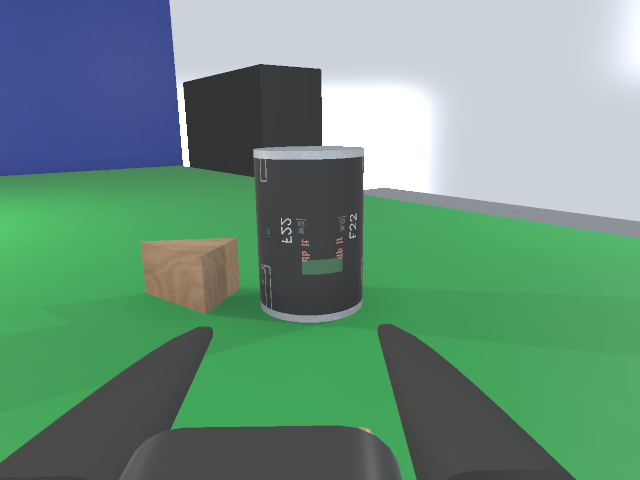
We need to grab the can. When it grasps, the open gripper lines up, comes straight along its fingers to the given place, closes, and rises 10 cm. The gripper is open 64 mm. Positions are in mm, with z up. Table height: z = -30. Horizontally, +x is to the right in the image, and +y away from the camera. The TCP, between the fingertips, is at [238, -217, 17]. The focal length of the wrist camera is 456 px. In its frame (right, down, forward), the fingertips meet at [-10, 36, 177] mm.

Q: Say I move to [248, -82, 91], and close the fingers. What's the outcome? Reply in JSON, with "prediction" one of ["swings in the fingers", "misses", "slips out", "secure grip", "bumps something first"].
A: {"prediction": "misses"}

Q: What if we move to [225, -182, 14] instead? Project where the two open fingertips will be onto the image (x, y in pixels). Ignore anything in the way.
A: [201, 306] and [339, 304]

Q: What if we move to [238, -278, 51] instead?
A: [145, 312] and [411, 308]
